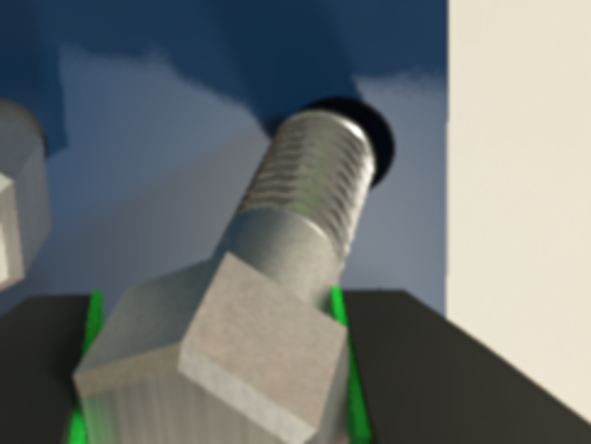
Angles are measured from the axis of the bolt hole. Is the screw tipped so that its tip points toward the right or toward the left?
Its tip points toward the right.

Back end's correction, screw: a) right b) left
a

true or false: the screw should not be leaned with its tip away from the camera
false

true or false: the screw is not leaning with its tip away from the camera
true

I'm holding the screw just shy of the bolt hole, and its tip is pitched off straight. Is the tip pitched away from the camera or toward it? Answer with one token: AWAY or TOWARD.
TOWARD

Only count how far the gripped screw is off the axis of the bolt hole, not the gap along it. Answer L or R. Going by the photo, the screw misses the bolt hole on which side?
L
